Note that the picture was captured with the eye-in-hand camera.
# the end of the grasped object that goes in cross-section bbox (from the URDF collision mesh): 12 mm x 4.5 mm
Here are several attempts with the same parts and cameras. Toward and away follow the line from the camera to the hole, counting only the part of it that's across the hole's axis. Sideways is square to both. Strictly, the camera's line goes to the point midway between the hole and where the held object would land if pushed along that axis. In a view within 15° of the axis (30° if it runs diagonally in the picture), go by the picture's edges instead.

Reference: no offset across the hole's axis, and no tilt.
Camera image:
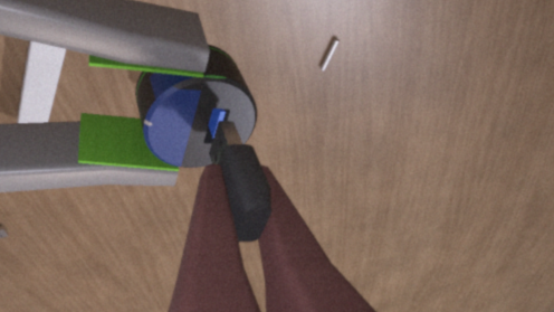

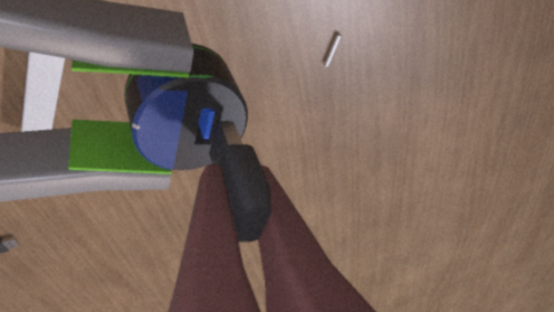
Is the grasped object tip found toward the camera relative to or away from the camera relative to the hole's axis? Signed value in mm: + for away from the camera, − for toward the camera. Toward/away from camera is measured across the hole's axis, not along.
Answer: 3
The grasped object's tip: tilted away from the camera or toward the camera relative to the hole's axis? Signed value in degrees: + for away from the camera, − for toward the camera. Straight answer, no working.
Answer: -0.8
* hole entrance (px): (206, 127)
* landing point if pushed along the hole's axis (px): (218, 131)
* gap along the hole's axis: 3 mm

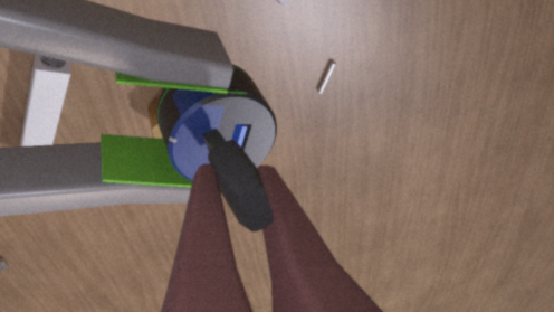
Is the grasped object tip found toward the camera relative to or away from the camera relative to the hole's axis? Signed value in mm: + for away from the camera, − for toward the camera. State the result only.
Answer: -5
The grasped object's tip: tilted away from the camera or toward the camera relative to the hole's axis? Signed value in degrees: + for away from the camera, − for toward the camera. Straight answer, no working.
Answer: 9.4
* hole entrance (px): (238, 142)
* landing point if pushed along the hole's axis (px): (212, 140)
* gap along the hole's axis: 4 mm

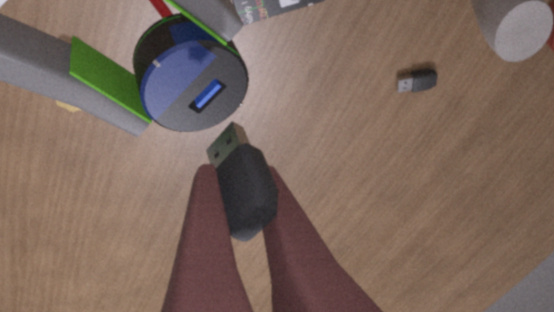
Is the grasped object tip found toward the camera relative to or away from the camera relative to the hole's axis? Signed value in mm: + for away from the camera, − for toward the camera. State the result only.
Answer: 2
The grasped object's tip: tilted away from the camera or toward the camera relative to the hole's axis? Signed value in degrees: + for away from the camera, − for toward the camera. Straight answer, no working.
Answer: 2.2
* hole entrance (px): (207, 96)
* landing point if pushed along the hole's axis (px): (209, 101)
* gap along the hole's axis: 17 mm

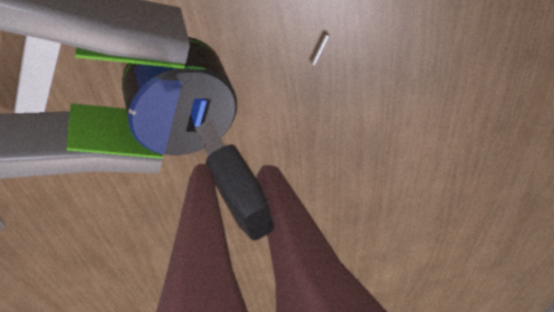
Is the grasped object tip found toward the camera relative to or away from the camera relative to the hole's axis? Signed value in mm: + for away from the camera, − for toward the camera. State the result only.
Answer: -3
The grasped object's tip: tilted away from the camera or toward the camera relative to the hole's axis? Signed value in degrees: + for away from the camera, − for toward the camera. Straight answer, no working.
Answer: -5.1
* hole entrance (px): (198, 115)
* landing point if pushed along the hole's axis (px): (196, 107)
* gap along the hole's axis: 14 mm
